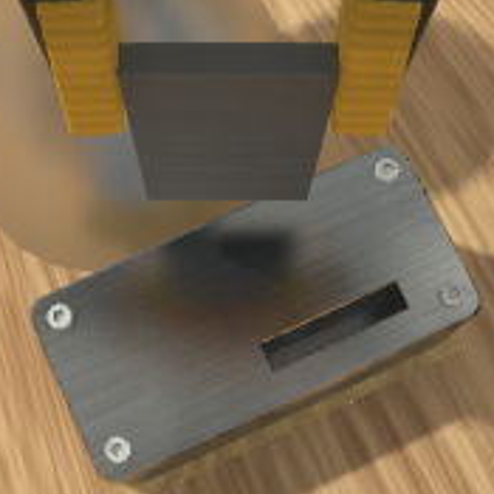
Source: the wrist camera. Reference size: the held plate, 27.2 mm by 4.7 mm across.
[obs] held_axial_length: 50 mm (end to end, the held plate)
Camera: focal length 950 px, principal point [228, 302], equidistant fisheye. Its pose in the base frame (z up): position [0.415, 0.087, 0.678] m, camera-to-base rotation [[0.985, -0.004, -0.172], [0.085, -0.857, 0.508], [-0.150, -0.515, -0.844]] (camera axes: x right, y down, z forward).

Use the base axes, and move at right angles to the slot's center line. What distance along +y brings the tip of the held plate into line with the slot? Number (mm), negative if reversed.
-18.1
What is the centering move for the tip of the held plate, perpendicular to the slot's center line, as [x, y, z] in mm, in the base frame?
[20.4, -18.1, -9.9]
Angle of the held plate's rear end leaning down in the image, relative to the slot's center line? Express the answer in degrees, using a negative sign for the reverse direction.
0
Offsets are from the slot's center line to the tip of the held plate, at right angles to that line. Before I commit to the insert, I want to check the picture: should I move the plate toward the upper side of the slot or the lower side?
Move it toward the lower side in the picture.
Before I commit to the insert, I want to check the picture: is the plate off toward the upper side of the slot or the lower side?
It's off toward the upper side in the picture.
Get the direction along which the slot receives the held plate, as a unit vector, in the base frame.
[-0.17, 0.32, -0.93]
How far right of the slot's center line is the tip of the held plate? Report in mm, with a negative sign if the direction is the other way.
-20.0
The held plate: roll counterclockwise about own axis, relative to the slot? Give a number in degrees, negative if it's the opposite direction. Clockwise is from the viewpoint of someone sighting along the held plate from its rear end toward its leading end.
-25
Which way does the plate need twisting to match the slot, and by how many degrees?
Counterclockwise, 25°
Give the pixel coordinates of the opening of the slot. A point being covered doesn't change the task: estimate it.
[336, 324]
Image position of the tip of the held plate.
[227, 187]
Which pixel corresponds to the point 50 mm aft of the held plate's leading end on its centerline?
[228, 57]
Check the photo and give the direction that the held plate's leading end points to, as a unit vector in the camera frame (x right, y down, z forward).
[0.00, 0.20, 0.98]
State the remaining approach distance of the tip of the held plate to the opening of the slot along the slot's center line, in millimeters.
Unclear when looking along the axis: roughly 10 to 28 mm. A side view would help.
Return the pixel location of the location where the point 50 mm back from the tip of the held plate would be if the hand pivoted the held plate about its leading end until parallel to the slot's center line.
[227, 55]
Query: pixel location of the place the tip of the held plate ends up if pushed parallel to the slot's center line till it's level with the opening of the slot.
[227, 214]
